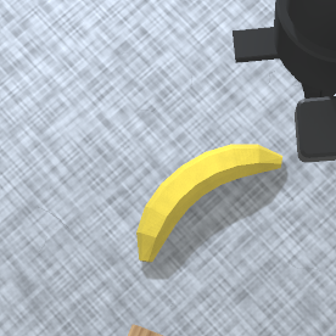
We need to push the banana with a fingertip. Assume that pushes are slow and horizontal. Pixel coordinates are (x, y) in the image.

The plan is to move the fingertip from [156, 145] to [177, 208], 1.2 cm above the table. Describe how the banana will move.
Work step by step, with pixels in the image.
In the image, it goes mostly down.
The center of mass is at [197, 187].
The push's line passes left of the center of mass.
Pushing down, left of the center of mass, turns it counterclockwise.
Answer: It slides, and turns counterclockwise by about 30° (seen from above).
